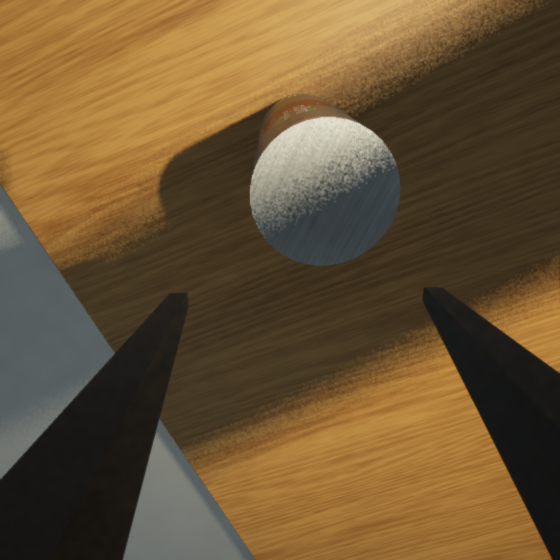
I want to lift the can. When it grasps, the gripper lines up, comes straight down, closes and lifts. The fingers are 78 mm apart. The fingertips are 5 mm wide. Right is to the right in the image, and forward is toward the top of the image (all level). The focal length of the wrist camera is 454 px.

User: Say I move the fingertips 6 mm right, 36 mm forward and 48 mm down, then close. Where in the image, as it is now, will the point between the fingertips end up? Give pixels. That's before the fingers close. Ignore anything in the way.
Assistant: (315, 157)

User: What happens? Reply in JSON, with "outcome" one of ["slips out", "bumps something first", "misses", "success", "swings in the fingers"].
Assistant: {"outcome": "success"}
